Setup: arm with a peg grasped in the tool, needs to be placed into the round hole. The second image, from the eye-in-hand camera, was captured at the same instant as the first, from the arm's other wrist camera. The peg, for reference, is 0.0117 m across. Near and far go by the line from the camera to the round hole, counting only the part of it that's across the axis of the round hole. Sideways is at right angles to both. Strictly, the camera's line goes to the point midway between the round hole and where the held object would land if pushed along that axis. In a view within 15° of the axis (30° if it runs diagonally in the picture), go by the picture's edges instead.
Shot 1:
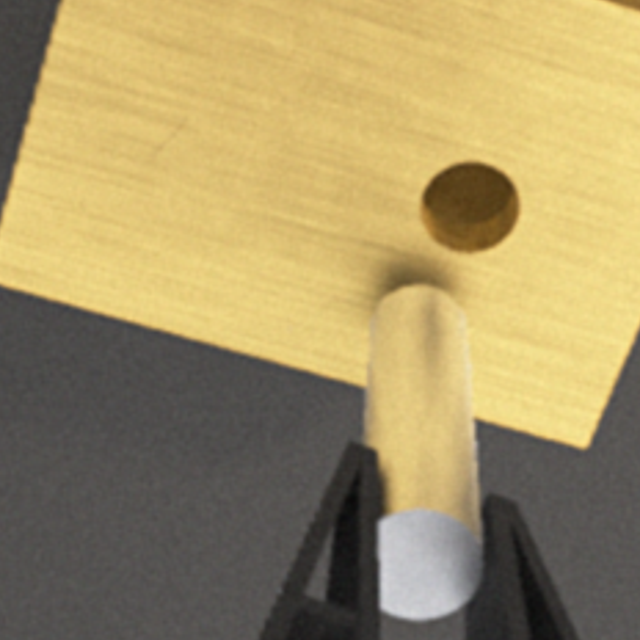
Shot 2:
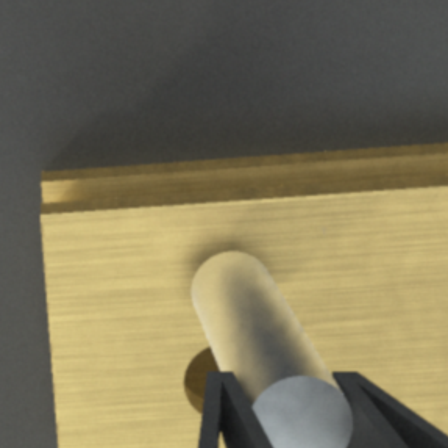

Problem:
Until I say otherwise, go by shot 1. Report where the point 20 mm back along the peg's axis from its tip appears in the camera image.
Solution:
(418, 415)

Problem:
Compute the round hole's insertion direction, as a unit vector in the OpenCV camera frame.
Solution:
[-0.04, -0.34, 0.94]

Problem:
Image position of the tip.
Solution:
(418, 330)

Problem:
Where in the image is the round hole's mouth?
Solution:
(470, 207)

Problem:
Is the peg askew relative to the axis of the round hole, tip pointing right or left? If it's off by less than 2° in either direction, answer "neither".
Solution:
neither

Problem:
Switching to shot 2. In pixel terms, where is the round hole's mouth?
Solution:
(224, 382)

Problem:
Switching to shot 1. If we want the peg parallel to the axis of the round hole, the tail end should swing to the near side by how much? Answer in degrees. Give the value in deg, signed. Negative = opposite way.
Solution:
-2

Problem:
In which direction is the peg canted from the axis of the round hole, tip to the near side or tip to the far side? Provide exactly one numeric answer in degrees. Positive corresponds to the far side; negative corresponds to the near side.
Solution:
2

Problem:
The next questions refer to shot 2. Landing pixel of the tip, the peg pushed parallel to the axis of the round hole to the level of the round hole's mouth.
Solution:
(228, 282)

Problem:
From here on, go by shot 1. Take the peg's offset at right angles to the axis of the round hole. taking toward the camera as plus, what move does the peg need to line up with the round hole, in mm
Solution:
+13.6 mm

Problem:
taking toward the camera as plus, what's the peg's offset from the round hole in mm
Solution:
-13.6 mm

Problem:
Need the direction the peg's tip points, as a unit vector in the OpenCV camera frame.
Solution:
[-0.02, -0.30, 0.95]

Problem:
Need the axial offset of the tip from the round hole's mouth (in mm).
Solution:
4.1

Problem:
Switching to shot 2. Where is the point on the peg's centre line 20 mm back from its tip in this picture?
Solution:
(256, 340)

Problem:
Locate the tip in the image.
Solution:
(231, 290)

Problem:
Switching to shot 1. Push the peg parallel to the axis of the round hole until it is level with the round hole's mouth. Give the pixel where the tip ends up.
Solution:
(417, 313)

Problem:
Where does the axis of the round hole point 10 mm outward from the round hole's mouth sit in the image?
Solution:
(474, 244)
